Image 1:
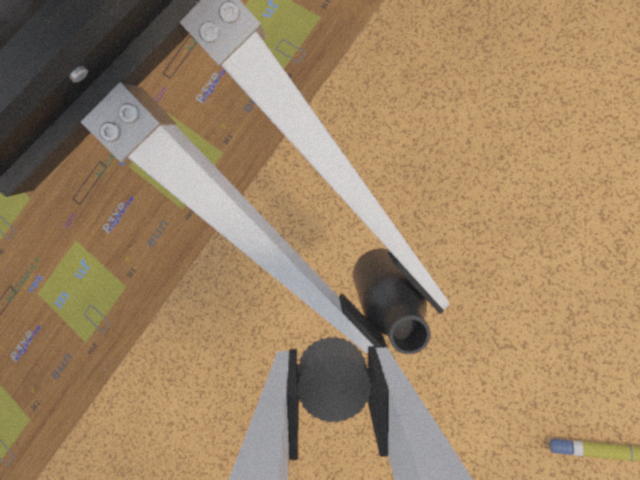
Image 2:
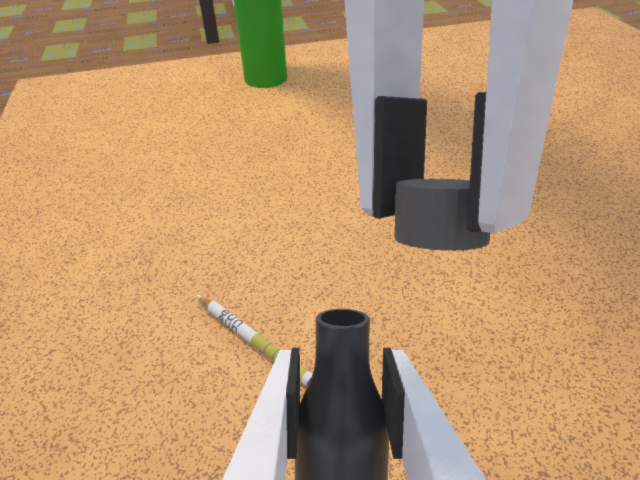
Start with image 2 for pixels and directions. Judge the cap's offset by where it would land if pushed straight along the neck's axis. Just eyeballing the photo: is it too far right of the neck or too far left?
It's too far right.
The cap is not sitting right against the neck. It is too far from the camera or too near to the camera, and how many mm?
Too near to the camera, by 15.3 mm.
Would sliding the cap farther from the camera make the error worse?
No
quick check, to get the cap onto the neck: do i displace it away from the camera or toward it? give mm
away from the camera, 15.3 mm
